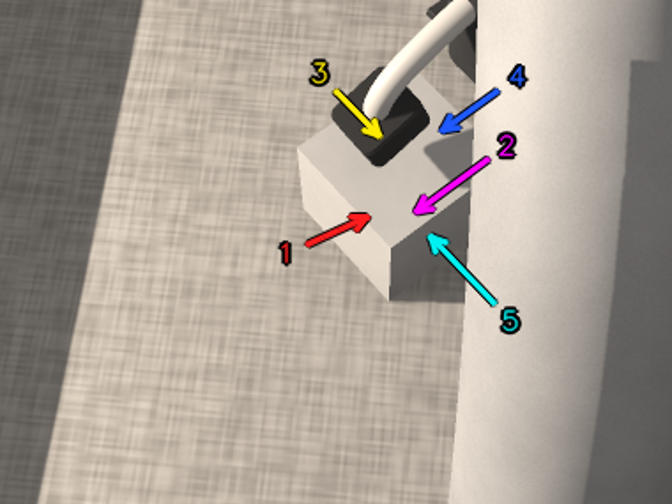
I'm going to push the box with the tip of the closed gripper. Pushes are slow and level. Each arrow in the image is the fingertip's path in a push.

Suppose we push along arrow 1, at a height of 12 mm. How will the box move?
It slides along with almost no turn.
